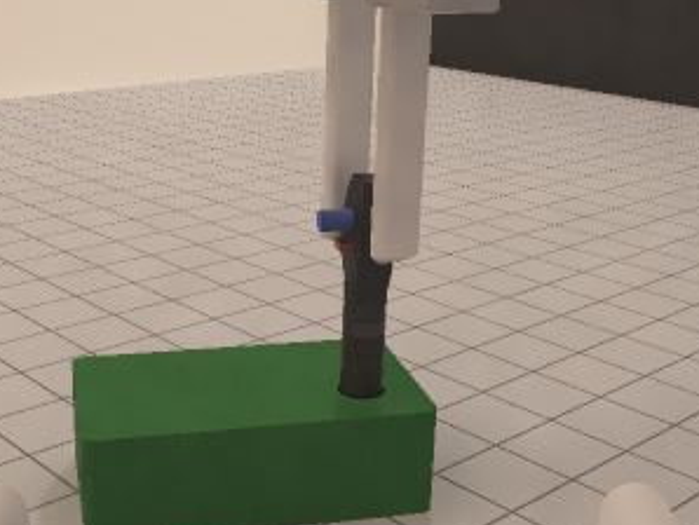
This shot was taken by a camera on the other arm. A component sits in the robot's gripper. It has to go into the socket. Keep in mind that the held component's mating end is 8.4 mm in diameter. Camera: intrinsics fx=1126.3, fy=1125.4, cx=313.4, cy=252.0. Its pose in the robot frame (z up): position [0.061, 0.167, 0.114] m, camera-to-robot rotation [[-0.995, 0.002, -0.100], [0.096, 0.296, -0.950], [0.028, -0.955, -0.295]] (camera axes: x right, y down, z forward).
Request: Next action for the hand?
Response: It's lined up and straight, so push it straight in.
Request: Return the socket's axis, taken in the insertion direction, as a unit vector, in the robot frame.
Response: [0.00, 0.00, -1.00]
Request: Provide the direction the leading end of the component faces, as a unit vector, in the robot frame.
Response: [0.00, 0.00, -1.00]
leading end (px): x=361, y=388
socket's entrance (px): x=361, y=389
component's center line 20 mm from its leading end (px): x=365, y=293
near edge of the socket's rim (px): x=360, y=398
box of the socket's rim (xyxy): [338, 380, 383, 398]
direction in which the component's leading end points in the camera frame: [-0.03, 0.96, 0.30]
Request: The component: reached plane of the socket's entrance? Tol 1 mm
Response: yes
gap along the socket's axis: 0.01 cm
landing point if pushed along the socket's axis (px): x=361, y=389
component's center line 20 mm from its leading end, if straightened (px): x=365, y=293
